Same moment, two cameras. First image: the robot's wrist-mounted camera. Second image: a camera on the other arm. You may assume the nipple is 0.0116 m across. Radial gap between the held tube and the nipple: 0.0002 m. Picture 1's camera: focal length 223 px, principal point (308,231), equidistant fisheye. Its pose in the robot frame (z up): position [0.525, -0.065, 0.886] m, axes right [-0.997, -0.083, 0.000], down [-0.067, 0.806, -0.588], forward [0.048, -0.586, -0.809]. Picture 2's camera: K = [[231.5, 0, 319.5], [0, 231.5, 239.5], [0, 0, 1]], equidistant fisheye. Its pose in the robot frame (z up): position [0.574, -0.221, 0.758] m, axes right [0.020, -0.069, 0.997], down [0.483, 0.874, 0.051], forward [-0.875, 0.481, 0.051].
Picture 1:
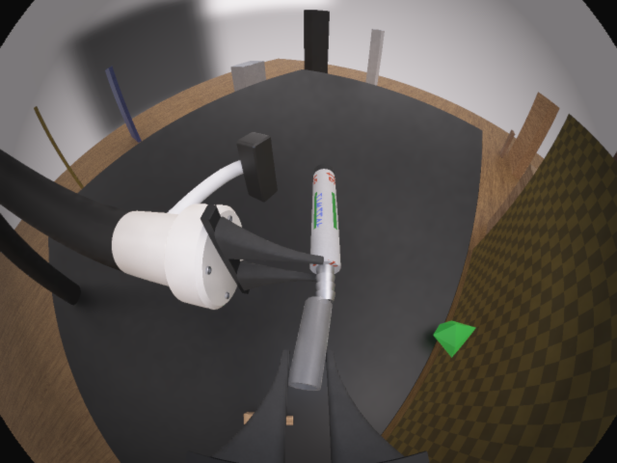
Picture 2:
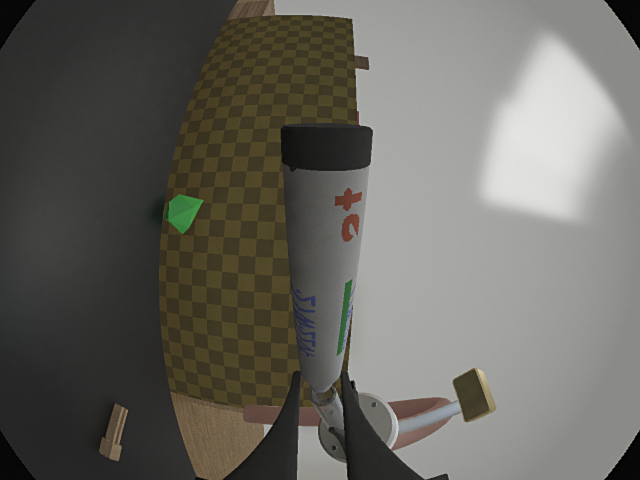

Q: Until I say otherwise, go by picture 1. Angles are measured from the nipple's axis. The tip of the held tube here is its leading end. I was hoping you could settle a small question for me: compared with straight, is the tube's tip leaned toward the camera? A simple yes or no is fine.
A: No
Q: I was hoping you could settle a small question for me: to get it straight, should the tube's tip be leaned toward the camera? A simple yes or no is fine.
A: Yes
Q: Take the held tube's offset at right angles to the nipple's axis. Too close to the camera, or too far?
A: Too close.
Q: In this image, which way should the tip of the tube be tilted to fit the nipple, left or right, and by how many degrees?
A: Left, 7 degrees
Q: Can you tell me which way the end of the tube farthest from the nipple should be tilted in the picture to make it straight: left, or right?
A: Right
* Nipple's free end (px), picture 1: (325,301)
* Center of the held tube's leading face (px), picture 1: (318,304)
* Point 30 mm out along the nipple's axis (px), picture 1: (324,355)
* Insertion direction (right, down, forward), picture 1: [0.04, -0.77, 0.63]
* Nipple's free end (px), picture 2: (320,386)
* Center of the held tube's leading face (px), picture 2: (322,393)
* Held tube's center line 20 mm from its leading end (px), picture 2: (329,407)
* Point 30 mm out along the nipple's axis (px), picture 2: (319,402)
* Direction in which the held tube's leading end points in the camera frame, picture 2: [-0.21, -0.89, -0.40]
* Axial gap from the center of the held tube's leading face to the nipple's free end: 2 mm
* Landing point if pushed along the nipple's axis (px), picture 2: (322,392)
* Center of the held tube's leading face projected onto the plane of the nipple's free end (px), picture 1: (318,300)
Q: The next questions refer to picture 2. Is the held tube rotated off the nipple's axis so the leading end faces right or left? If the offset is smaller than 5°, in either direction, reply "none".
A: Left
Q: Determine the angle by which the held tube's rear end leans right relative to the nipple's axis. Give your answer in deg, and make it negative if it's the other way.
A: 13
